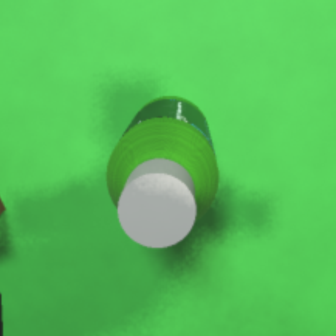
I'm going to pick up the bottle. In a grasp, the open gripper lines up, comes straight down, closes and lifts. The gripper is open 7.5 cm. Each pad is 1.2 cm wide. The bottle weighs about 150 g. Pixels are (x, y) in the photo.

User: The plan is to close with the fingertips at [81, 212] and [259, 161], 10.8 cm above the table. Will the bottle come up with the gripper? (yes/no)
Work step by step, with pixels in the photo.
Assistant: Way in: clear.
The fingers overlap it by 2.1 cm from their tips.
Width at the pads: 2.9 cm
Once gripped, the pads press on it head-on.
Weight: about 150 g
Center of mass: [166, 157], 0.1 cm horizontally from the middle of where it's gripped
The pads can hold that.
Answer: yes
